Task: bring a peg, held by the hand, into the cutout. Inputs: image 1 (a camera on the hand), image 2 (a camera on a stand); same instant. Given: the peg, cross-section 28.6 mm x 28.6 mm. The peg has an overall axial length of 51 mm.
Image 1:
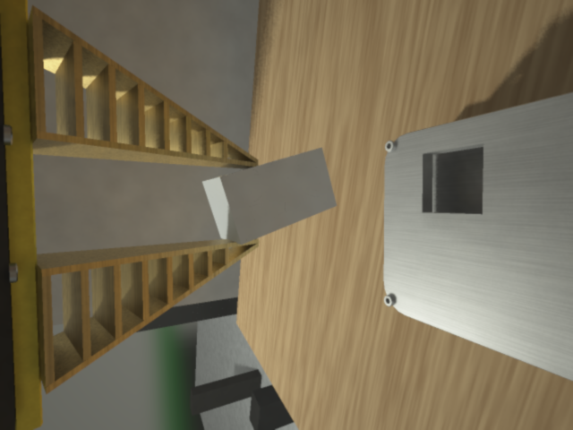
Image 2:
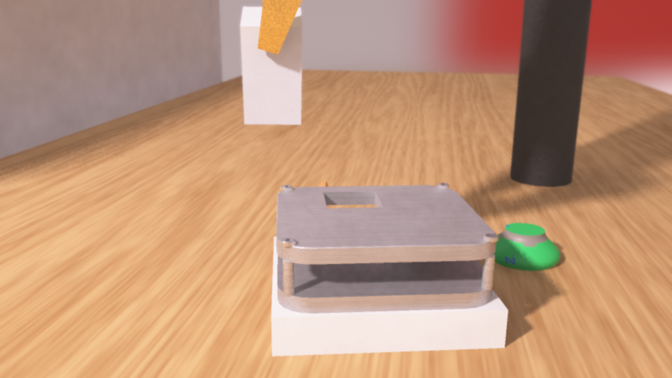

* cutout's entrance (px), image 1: (449, 181)
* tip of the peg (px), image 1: (312, 179)
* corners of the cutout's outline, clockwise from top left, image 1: (422, 153), (483, 143), (482, 214), (422, 212)
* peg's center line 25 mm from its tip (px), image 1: (271, 193)
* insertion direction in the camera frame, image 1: [0.88, -0.02, 0.47]
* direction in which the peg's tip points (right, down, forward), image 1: [0.84, -0.32, 0.44]
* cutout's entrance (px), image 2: (352, 199)
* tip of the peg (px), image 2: (273, 111)
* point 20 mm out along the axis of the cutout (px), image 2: (352, 164)
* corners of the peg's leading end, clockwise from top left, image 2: (246, 99), (299, 100), (301, 124), (244, 124)
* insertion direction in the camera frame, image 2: [-0.01, 0.96, 0.27]
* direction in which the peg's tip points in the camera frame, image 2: [-0.04, 0.83, 0.55]
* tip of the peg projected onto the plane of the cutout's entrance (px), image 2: (274, 199)
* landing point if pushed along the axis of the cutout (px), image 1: (382, 181)
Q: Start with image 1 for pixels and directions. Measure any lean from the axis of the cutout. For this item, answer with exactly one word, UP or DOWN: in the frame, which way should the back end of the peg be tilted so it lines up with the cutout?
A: UP
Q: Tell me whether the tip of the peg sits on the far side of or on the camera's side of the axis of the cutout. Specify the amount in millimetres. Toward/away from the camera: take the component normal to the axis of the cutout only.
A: 42.5 mm to the far side
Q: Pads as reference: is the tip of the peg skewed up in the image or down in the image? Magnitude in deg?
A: 18 degrees up
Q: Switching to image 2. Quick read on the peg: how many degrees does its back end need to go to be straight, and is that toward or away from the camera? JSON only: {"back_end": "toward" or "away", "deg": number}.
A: {"back_end": "away", "deg": 18}
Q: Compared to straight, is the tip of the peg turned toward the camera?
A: No
